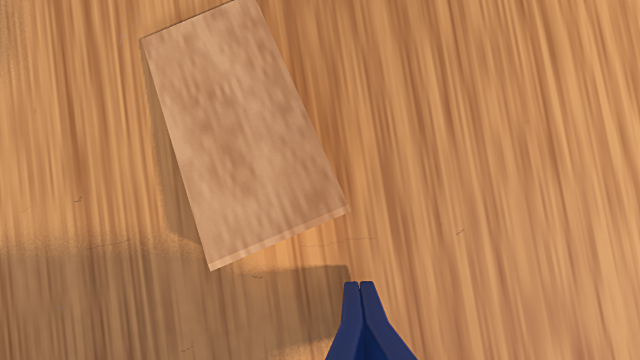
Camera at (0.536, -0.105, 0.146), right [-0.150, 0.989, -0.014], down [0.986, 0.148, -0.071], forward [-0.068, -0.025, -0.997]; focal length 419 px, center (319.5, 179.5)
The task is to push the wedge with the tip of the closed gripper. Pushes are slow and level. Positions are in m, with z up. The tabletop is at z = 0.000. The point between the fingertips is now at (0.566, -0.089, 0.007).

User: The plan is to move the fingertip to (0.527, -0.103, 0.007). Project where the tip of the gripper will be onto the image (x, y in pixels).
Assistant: (333, 186)

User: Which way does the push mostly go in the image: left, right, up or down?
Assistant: up

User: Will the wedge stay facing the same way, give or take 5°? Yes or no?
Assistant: No
